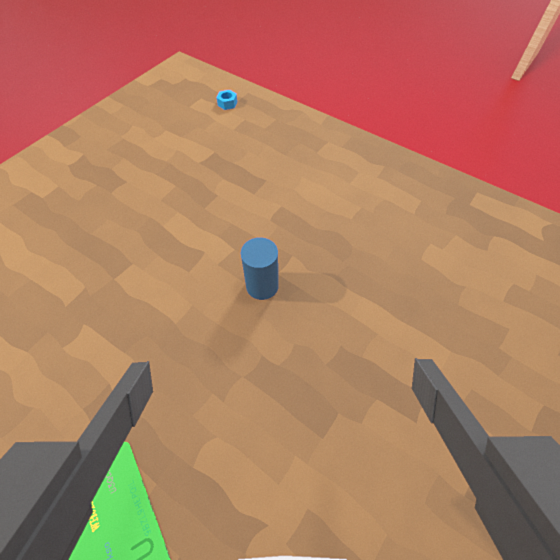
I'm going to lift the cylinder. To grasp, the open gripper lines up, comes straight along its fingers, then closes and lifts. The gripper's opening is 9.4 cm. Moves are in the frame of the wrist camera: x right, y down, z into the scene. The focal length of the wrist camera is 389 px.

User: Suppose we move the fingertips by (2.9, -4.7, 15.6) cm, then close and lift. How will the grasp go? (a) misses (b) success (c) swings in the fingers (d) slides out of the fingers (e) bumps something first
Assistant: e

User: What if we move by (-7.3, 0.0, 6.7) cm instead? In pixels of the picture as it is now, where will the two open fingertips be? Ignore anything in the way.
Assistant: (56, 345) and (233, 343)

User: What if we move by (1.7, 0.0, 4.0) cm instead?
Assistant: (217, 355) and (420, 352)
